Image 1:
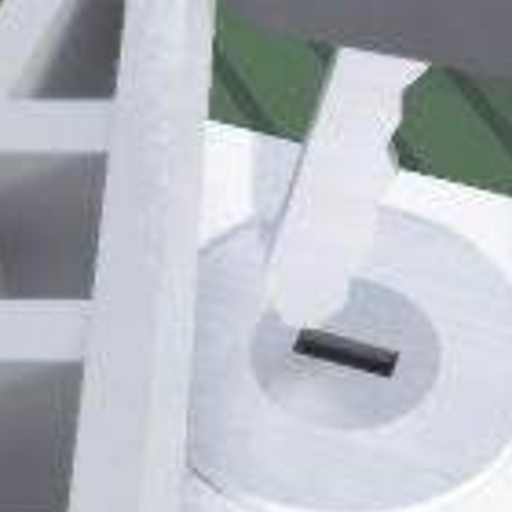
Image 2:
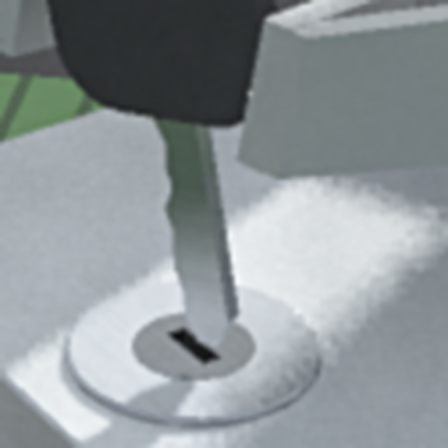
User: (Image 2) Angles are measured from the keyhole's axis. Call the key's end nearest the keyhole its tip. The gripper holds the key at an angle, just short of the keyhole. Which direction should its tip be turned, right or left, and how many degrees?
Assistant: Left, 9.6 degrees
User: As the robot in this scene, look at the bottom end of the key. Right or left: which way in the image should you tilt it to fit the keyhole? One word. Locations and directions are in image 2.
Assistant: left
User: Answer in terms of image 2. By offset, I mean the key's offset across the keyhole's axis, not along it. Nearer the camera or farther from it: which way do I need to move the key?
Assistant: Farther from it.
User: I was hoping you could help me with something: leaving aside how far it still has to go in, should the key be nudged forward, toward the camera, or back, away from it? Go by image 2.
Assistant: back
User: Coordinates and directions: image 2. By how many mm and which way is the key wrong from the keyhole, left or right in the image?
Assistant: 1.9 mm right
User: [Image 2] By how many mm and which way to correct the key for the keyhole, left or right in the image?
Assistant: 1.9 mm left
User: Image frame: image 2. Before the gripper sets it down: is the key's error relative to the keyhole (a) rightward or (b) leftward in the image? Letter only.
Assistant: a
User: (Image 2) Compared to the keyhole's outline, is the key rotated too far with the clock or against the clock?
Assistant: against
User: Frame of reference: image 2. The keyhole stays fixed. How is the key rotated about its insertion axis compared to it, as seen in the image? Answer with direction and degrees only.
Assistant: counterclockwise 16.8 degrees
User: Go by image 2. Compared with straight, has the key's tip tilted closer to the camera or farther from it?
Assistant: Closer to the camera.
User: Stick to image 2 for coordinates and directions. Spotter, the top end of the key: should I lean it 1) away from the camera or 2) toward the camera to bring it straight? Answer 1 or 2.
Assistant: 2
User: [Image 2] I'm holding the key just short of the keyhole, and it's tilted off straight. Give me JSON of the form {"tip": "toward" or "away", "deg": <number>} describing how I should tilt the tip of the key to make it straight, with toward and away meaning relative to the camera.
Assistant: {"tip": "away", "deg": 7.0}
